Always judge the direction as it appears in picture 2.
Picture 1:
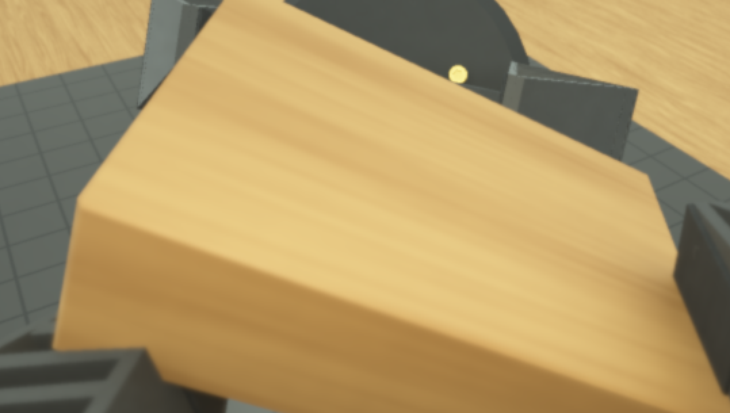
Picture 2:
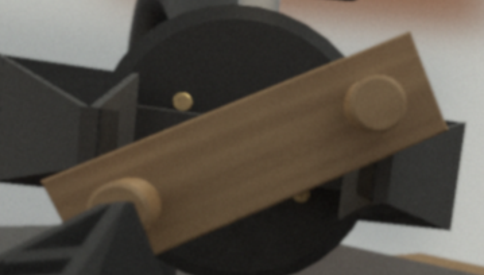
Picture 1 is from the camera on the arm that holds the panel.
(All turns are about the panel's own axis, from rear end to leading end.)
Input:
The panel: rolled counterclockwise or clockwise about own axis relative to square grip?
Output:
counterclockwise
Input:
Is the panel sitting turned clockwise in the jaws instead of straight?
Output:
no
